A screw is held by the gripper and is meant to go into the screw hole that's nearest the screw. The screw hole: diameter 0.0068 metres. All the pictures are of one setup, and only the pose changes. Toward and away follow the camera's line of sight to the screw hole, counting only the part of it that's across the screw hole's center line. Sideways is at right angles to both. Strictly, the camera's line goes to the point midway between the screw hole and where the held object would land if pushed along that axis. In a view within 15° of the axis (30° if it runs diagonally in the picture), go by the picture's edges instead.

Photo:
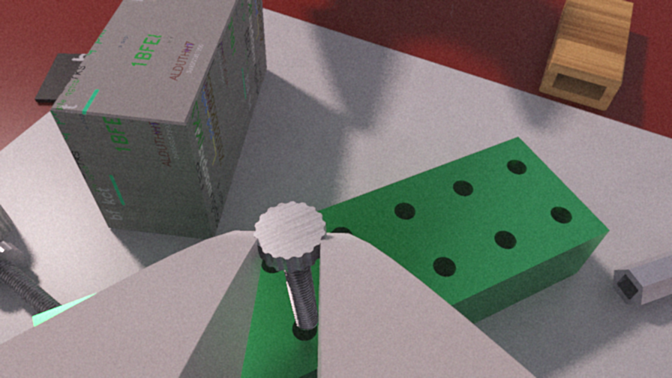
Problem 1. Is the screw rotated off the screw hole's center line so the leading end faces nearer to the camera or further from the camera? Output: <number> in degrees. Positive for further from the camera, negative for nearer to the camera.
-3.0

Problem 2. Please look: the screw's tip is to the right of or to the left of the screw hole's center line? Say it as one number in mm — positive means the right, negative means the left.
0.6

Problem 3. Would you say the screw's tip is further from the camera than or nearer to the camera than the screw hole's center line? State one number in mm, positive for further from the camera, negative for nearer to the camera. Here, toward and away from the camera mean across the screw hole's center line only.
-1.3

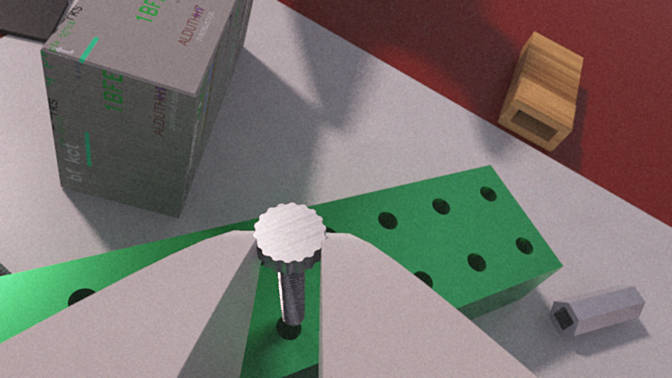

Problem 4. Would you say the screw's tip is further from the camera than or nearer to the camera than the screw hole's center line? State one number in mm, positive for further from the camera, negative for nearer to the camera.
1.1

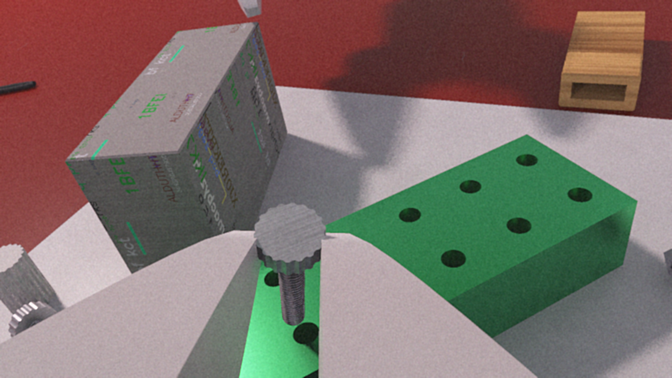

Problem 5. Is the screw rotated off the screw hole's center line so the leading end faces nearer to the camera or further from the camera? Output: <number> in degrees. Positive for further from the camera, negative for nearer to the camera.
15.9

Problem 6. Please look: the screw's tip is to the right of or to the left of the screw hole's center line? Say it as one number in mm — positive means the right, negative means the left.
-1.5

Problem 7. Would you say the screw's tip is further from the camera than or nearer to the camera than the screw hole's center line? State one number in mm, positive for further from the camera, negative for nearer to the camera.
3.8

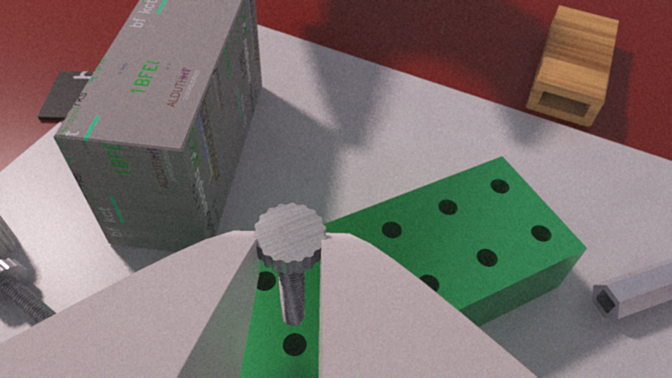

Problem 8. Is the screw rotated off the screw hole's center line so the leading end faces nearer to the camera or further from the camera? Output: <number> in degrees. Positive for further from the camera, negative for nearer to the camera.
0.0

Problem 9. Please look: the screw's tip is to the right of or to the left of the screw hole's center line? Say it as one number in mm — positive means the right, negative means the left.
0.0

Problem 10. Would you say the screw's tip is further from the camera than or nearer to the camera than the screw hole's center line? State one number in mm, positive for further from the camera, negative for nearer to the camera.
0.0

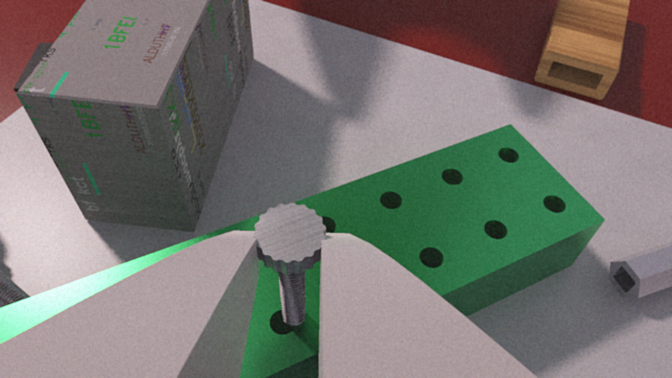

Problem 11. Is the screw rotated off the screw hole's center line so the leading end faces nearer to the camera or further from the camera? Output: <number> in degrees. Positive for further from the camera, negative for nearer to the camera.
0.0

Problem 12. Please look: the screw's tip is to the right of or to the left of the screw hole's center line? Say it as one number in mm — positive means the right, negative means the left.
2.8

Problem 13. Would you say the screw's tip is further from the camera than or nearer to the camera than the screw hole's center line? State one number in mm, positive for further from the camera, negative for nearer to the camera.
1.3

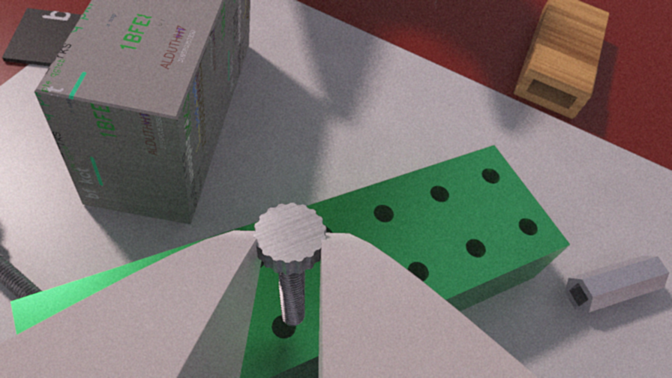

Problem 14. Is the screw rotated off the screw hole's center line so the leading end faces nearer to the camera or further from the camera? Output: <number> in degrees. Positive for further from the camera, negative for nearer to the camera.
-3.6

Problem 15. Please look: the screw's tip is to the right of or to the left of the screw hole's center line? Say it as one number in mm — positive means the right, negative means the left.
1.7

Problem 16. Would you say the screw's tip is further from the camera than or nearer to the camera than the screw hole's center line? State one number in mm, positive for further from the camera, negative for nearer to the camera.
-1.6

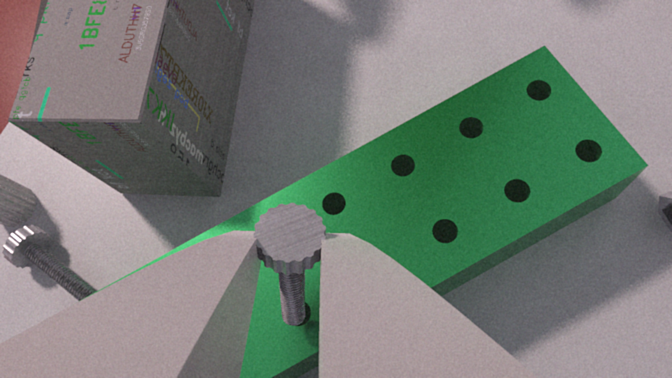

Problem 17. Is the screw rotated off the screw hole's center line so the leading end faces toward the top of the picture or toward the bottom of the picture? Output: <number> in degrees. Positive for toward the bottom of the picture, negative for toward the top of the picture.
18.6

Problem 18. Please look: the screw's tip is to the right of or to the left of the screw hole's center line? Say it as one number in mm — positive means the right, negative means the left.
0.0

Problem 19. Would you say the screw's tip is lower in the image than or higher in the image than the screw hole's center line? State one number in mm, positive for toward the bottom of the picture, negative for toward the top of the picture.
1.3

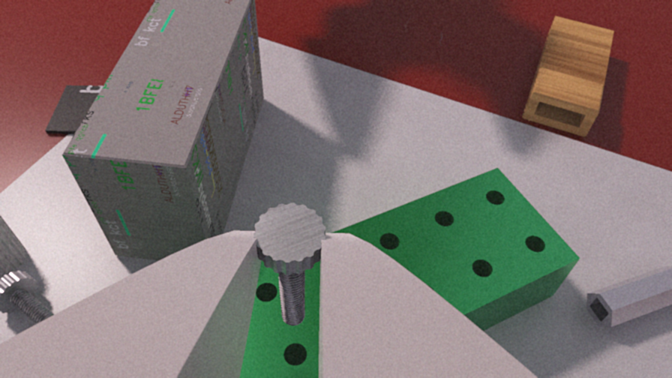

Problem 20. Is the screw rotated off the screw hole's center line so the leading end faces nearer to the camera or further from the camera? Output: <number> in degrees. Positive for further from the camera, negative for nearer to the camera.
0.3

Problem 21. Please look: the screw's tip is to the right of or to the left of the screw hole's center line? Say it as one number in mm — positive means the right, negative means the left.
0.2

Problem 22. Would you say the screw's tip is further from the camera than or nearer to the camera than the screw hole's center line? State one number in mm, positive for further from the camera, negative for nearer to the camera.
-0.1
